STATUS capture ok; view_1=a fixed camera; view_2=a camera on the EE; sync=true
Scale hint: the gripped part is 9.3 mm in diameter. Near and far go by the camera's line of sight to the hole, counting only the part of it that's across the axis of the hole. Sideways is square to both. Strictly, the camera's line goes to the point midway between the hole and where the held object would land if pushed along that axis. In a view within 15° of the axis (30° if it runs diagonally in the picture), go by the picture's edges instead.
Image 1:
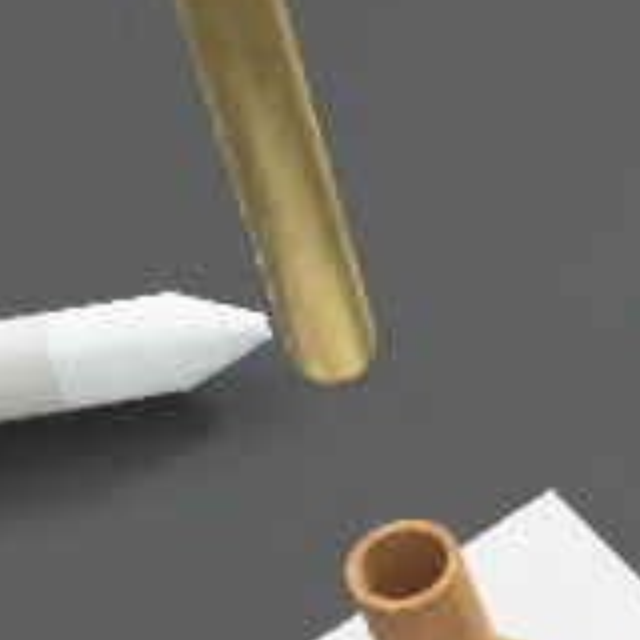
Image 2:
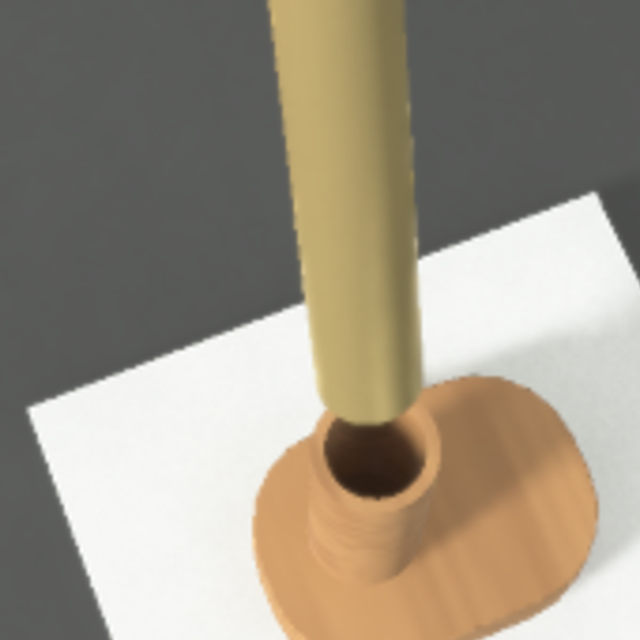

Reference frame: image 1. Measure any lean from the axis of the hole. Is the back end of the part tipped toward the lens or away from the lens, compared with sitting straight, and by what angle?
Toward the lens, 17°
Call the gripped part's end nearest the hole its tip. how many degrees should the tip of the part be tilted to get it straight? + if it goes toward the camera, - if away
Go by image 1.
+17°
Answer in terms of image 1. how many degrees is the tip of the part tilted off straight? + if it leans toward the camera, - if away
-17°
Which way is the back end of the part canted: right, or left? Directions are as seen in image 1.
It's canted right.
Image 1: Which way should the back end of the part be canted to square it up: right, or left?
It should be canted left.
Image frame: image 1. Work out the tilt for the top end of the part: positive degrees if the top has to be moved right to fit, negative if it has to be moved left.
-3°
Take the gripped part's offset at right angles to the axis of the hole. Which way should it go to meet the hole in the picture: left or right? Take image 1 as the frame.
Left
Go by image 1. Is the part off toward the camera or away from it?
away
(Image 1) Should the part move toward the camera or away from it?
toward
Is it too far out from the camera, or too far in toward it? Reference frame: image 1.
Too far out from the camera, 3 mm.
